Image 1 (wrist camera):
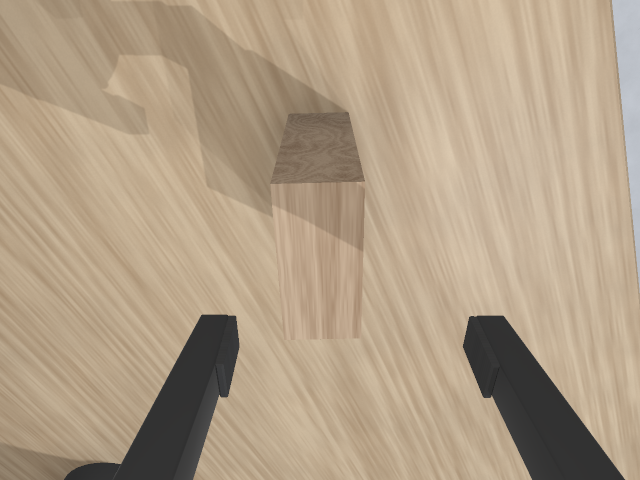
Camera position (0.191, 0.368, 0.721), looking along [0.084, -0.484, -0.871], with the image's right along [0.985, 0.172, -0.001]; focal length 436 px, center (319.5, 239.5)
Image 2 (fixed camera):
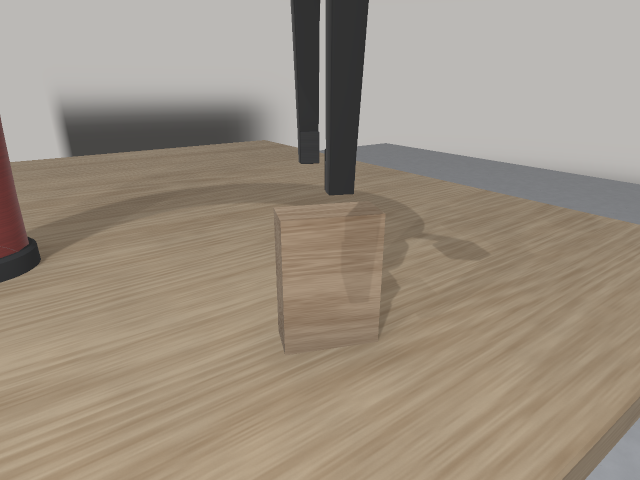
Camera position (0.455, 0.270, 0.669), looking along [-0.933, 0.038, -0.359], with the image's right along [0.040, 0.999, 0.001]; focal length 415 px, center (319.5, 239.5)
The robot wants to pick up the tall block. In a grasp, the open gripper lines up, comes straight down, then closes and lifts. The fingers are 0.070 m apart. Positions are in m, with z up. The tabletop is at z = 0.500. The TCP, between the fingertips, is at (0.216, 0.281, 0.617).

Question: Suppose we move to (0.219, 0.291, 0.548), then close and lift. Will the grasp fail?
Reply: No.
